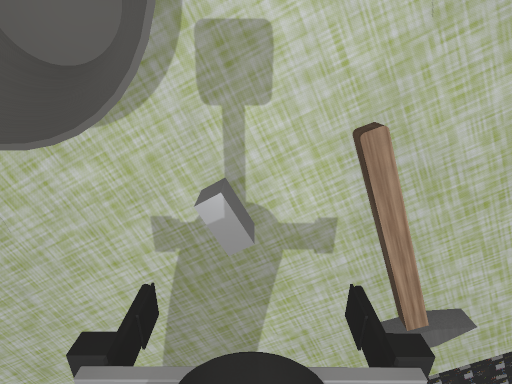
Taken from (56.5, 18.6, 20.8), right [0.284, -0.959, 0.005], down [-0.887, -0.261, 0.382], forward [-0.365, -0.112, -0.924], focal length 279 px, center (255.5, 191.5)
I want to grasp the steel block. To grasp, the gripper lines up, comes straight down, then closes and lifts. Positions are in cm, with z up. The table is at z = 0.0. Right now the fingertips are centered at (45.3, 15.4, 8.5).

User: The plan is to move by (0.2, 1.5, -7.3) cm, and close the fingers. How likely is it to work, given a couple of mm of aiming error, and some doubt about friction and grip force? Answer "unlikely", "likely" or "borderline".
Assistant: likely

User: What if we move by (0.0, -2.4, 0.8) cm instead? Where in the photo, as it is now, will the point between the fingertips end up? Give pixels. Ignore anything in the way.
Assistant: (293, 319)

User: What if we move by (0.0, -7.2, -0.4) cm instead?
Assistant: (365, 319)

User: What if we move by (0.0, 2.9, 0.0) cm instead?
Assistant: (201, 287)

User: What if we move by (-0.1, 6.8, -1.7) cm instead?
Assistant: (143, 254)

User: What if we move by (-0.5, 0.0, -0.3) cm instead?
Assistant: (250, 301)

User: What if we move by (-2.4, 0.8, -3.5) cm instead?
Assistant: (232, 284)

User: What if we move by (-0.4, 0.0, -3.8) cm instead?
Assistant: (251, 263)

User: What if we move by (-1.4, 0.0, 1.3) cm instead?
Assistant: (245, 336)
